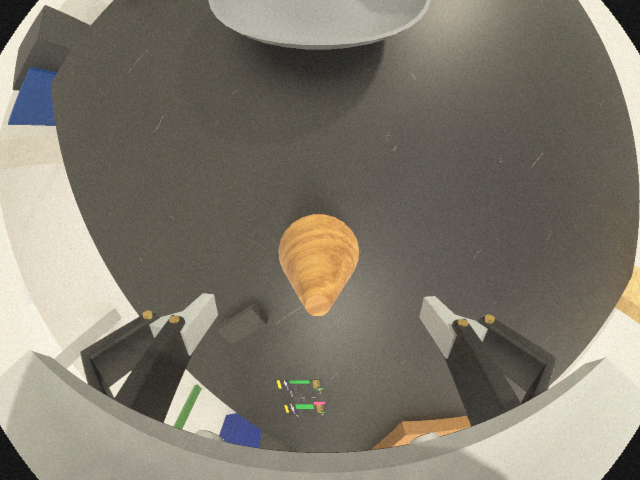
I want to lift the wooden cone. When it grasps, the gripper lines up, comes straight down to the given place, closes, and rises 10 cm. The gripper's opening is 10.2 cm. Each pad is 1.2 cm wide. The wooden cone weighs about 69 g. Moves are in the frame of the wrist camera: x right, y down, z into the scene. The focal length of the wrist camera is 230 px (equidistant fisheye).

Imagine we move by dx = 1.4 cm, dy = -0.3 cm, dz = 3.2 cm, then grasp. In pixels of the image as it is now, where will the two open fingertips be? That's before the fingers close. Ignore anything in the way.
(259, 287) and (421, 287)

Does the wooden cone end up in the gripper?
Yes.
